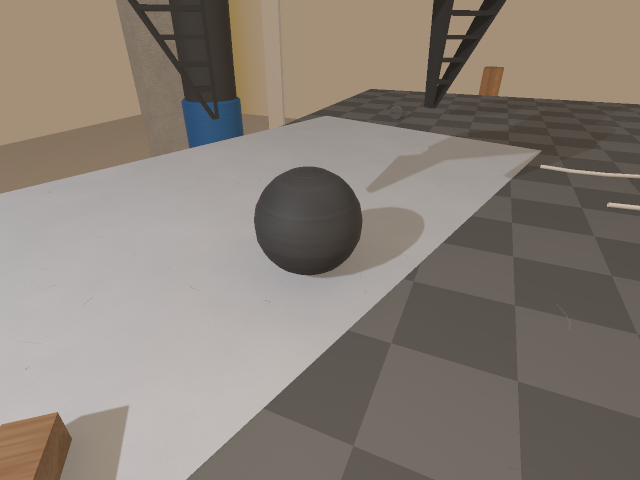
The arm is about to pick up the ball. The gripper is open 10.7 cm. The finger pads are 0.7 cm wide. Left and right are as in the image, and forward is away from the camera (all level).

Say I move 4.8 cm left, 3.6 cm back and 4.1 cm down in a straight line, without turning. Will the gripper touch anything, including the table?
Yes.
